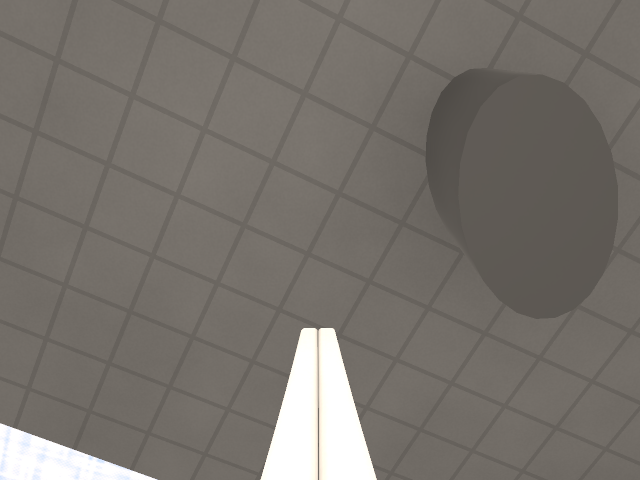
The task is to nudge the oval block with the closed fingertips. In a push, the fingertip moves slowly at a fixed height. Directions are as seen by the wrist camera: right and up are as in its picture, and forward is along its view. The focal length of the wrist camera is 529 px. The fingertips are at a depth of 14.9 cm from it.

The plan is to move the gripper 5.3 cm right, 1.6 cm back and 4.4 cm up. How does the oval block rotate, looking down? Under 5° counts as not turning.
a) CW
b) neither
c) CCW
b
